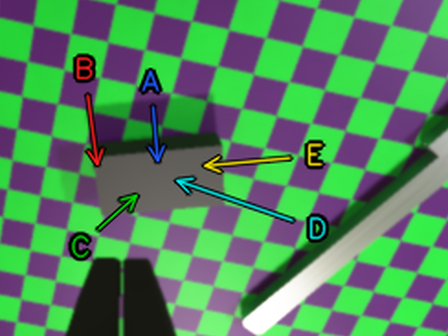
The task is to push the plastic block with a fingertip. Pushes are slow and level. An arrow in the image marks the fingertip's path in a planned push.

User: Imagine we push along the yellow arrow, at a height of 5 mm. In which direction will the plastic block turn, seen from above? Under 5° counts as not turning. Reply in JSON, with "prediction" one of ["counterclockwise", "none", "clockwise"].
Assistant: {"prediction": "none"}
